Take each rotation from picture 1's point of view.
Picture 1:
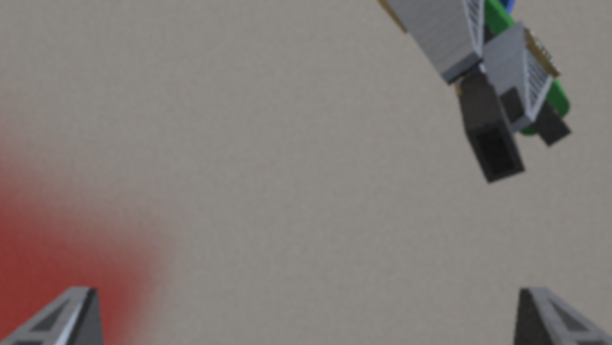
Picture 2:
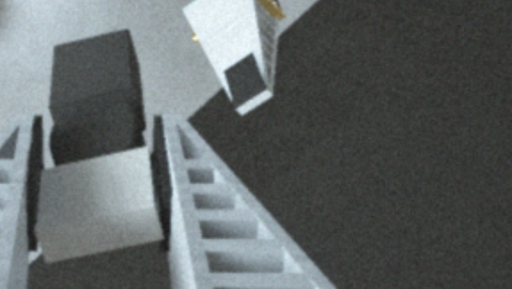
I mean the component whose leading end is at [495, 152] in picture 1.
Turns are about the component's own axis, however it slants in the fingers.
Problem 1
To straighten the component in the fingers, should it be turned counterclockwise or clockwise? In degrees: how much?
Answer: 14.9° counterclockwise
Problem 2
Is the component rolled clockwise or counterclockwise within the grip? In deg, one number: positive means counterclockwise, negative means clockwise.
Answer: -14.9
